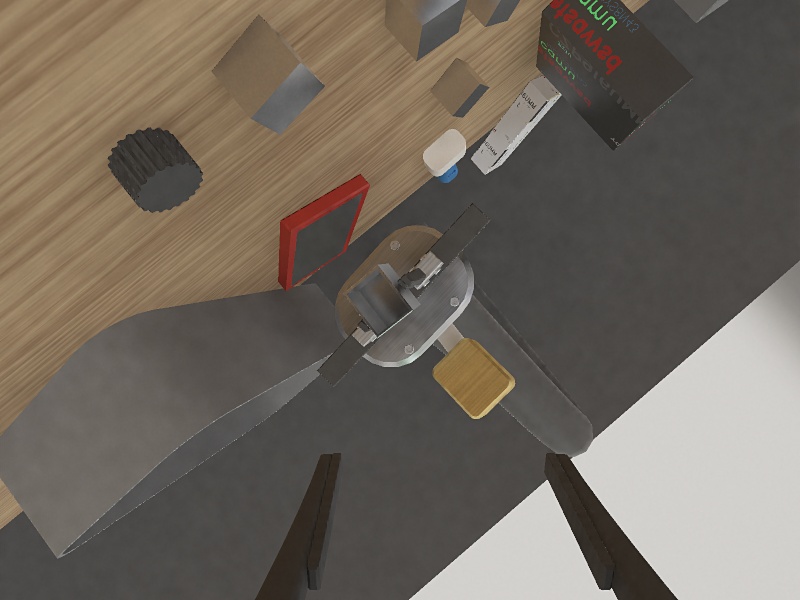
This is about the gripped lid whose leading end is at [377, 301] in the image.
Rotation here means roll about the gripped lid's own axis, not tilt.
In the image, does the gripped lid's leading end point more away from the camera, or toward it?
toward
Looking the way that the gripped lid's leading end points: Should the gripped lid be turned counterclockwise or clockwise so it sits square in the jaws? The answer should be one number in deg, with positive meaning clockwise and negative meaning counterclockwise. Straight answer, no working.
8.5
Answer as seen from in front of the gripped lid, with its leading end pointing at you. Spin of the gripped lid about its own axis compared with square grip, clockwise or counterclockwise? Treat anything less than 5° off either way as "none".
clockwise
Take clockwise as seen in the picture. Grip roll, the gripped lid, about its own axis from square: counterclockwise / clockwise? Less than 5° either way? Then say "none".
clockwise
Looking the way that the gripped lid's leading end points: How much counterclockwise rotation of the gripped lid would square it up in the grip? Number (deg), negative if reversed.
-8.5
